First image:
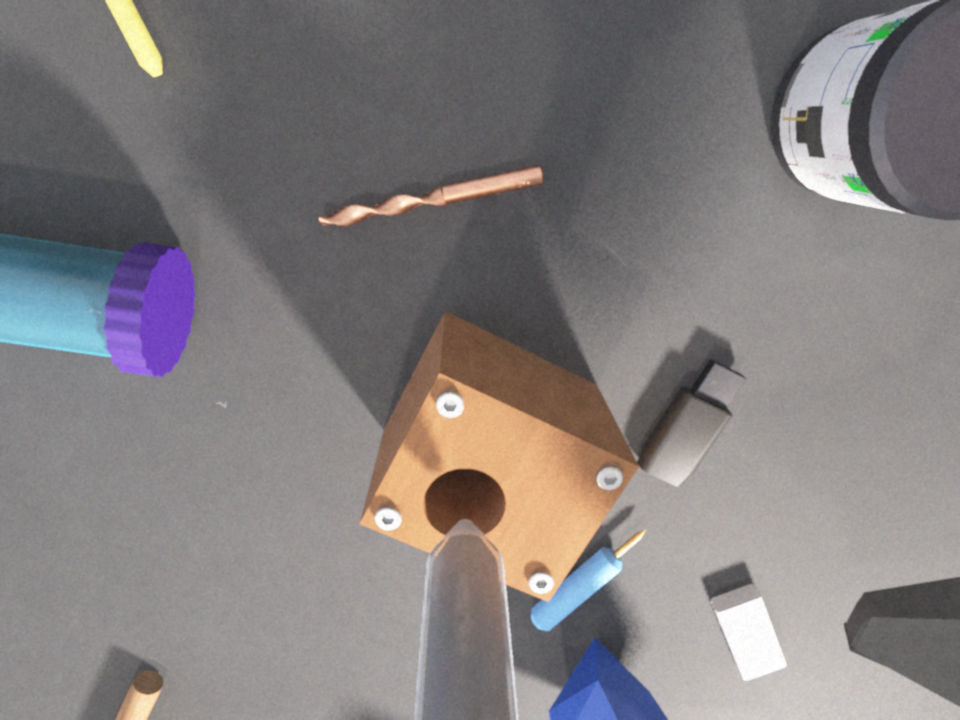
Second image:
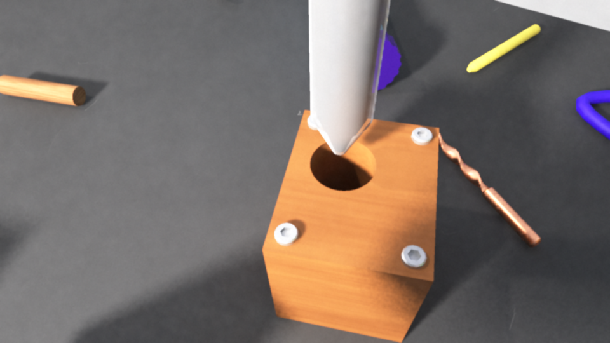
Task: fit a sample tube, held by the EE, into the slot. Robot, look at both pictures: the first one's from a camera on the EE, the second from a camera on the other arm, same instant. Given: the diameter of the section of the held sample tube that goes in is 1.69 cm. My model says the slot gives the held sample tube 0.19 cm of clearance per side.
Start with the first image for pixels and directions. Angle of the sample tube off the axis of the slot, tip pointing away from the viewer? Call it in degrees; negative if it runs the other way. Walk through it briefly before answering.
Tip at [464, 526]
50 mm back along its center line: [466, 699]
If it were straight, that would be at [466, 699]
The difference has a component of 0.2 px away from the viewer
At about 4.53 px/mm, that's 0.2 / 4.53 = 0.0 mm
Its rear end leans asin(0.0 / 50) = 0° that way
Answer: 0
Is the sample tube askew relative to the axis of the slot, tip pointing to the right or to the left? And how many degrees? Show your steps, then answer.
Tip at [464, 526]
50 mm back along its center line: [466, 699]
If it were straight, that would be at [466, 699]
The difference has a component of 0.0 px to the left
At about 5.95 px/mm, that's 0.0 / 5.95 = 0.0 mm
Its rear end leans asin(0.0 / 50) = 0° that way
Answer: 0 degrees
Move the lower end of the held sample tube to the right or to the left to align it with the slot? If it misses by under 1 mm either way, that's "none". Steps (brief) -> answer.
Tip at [464, 526], slot at [464, 504]
Gap along the axis ≈ 7.4 mm
Pushed straight in, it lands at [464, 509]
Its miss has a component of 0.2 px to the right
Scale that way ≈ 3.99 px/mm
Offset = 0.2 / 3.99 = 0.1 mm
Answer: none
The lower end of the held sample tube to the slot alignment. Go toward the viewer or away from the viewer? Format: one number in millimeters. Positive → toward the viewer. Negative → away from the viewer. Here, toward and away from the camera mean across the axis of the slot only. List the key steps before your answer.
The first image: tip at [464, 526], slot at [464, 504]
The second image: tip at [339, 149], slot at [343, 163]
Let g be the gap along the axis, d the offset away from the first image's camera, and s the offset to the right in the first image
s ≈ 0.1 mm
In the first image it looks 5.1 mm out along the axis: 0.54 g + 0.84 d = 5.1
In the second image it looks 4.2 mm out along the axis: 0.62 g - 0.29 d - 0.73 s = 4.2
Solving: g = 7.5 mm, d = 1.3 mm
Answer: +1.3
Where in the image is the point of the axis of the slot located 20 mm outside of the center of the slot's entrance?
[464, 554]
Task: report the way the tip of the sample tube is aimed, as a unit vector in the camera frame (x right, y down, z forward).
[-0.03, -0.34, 0.94]
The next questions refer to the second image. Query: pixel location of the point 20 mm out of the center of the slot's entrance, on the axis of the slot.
[346, 118]
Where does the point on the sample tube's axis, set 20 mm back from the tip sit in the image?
[342, 100]
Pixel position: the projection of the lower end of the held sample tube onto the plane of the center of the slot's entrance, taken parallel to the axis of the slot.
[338, 165]
